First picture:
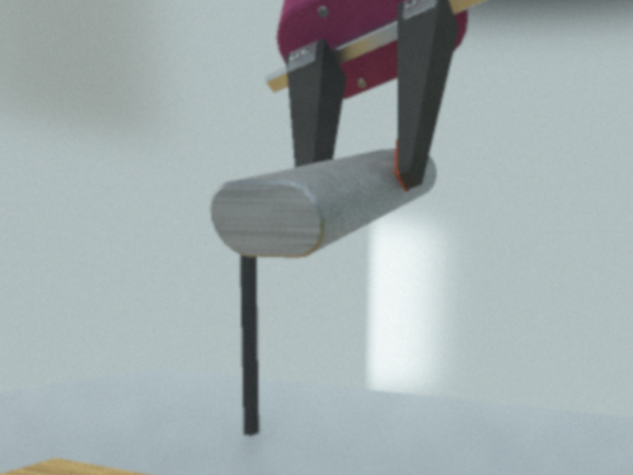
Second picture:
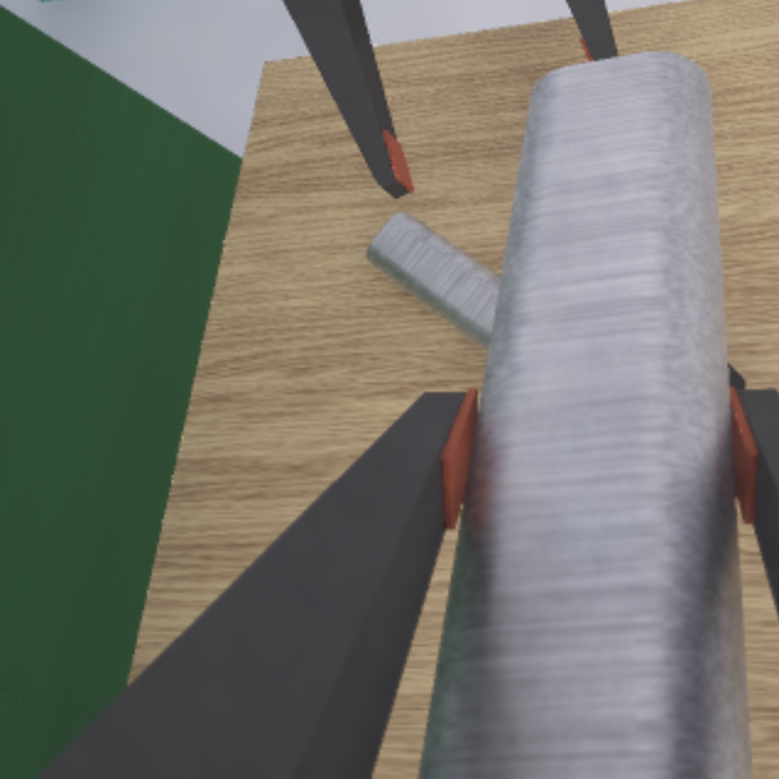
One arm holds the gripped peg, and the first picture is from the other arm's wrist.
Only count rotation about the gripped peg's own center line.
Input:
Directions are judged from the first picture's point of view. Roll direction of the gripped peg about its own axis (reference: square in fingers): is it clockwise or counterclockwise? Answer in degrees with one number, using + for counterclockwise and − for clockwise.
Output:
-16
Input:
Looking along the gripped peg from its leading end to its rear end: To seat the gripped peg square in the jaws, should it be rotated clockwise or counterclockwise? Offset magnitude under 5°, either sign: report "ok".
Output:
counterclockwise
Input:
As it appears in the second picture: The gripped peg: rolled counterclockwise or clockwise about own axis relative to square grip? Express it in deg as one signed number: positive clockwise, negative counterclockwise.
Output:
-16
